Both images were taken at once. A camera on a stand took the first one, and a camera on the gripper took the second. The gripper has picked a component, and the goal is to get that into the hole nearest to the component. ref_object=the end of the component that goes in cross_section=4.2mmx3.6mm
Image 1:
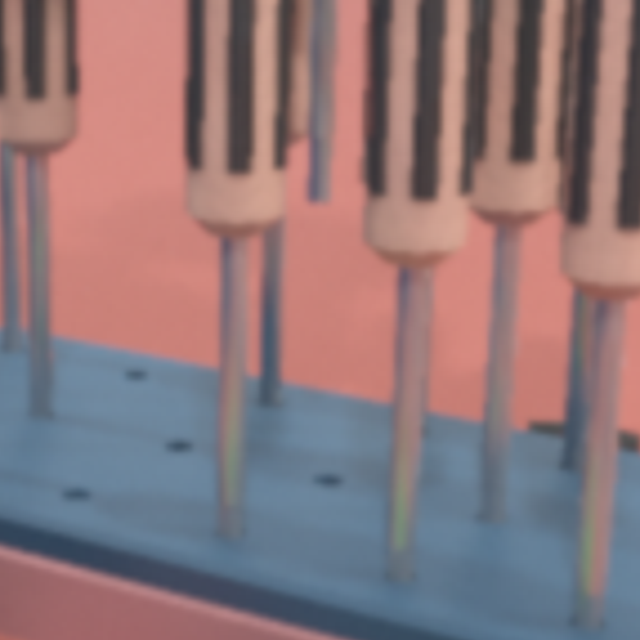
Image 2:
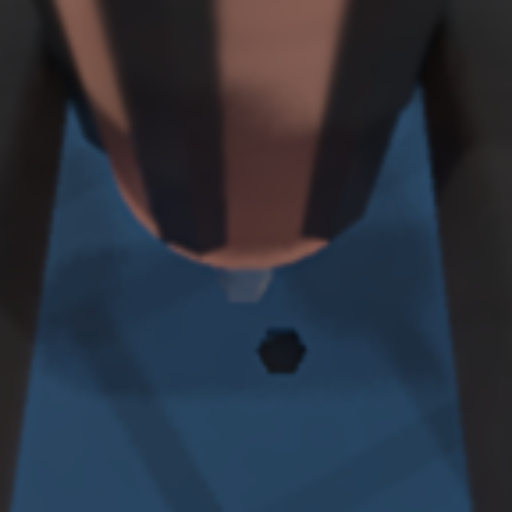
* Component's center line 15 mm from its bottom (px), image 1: (321, 104)
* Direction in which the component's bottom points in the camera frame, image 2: [0.01, 0.26, 0.97]
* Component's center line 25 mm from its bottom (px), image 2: (244, 225)

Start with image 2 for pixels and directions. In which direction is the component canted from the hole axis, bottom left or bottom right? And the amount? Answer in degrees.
0°
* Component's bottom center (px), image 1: (319, 201)
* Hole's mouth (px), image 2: (281, 351)
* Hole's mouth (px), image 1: (328, 480)

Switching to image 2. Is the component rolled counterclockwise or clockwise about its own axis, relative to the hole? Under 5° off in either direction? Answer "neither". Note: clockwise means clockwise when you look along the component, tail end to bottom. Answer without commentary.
neither

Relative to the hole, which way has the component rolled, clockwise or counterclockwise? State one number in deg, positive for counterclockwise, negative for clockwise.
0
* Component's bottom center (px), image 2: (243, 278)

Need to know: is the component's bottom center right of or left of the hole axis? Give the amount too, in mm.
3.7 mm left

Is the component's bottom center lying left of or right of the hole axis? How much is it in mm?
3.7 mm left
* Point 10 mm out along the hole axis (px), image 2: (283, 340)
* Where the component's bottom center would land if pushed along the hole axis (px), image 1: (311, 474)

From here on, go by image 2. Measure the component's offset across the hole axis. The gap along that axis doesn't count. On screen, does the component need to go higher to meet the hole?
No

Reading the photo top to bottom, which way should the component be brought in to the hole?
Toward the bottom
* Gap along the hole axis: 44.4 mm
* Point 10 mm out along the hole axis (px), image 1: (330, 420)
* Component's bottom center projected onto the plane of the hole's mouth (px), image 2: (243, 339)
